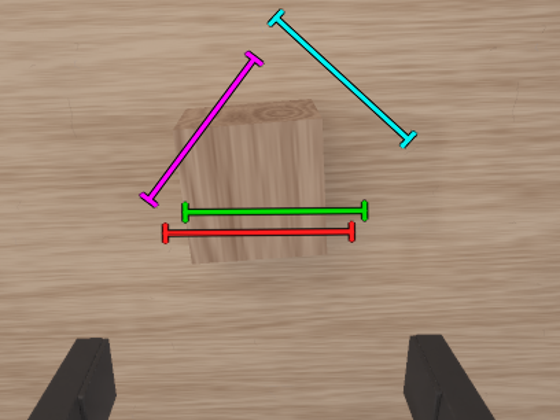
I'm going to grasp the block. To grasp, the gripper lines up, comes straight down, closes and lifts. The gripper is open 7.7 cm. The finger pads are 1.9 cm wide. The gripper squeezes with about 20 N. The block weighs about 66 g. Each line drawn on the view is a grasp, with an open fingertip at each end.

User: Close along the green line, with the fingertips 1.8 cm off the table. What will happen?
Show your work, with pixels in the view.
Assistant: Open fingertips: [185, 212] and [364, 210]
Way in: clear.
The fingers overlap it by 1.8 cm from their tips.
Width at the pads: 5.6 cm
Once gripped, the pads press on it about 5° from head-on.
Weight: about 66 g
Center of mass: [253, 178], 1.5 cm horizontally from the middle of where it's gripped
The pads can hold that.
Answer: It's held firmly, and lifts cleanly.
